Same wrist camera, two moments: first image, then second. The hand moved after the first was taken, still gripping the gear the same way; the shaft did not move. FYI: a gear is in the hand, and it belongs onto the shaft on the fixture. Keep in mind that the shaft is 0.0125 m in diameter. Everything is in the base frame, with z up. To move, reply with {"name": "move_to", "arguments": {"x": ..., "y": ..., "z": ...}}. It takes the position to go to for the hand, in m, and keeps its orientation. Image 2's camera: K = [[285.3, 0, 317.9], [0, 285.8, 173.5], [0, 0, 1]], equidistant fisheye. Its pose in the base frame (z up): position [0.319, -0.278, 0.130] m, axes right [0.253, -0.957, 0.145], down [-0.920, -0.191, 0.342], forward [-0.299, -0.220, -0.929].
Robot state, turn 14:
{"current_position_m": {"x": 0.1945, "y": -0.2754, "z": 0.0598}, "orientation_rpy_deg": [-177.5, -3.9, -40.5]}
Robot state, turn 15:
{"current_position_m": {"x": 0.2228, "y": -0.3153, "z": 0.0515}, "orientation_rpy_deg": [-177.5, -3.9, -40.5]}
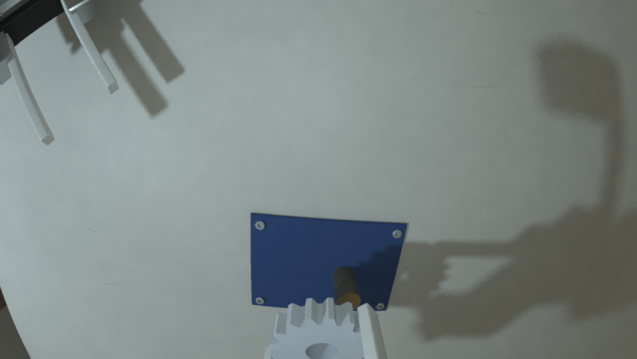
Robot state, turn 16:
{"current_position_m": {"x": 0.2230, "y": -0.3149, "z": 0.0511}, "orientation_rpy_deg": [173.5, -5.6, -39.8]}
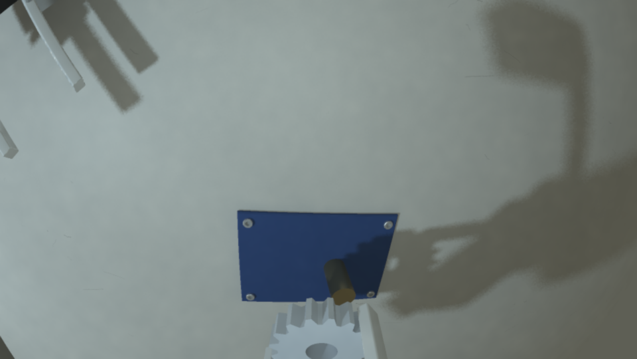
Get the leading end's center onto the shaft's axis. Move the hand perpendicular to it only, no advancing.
{"name": "move_to", "arguments": {"x": 0.2268, "y": -0.3289, "z": 0.0511}}
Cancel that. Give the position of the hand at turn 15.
{"x": 0.2228, "y": -0.3153, "z": 0.0515}
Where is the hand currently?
{"x": 0.2230, "y": -0.3149, "z": 0.0511}
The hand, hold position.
{"name": "move_to", "arguments": {"x": 0.2230, "y": -0.3149, "z": 0.0511}}
